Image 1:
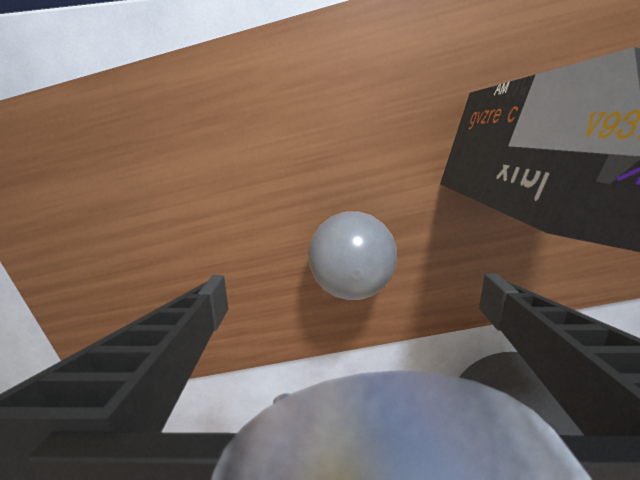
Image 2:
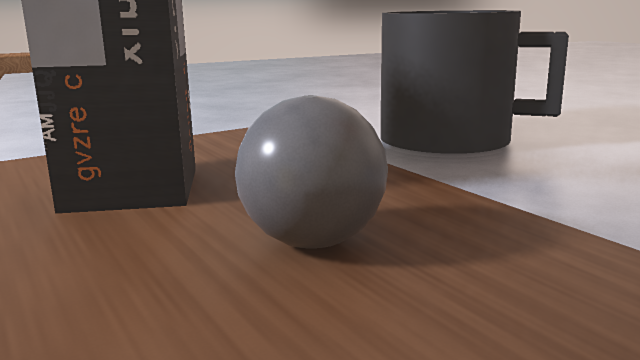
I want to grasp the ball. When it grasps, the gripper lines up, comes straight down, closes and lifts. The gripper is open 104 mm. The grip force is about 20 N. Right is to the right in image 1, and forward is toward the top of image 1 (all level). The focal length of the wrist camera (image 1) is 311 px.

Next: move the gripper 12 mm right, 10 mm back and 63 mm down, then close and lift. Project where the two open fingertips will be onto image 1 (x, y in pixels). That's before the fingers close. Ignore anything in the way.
(278, 257) and (449, 256)

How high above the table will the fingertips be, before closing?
34 mm

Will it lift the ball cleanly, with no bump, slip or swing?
Yes.

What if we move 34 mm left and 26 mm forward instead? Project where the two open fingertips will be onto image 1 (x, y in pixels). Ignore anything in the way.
(134, 233) and (402, 230)

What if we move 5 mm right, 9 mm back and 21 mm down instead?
(251, 288) and (468, 287)
